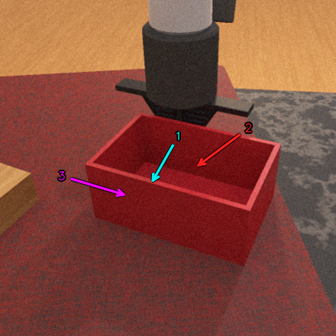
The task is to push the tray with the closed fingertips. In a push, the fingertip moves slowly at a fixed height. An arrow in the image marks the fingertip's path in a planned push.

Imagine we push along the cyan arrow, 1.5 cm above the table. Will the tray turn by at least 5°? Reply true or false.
true
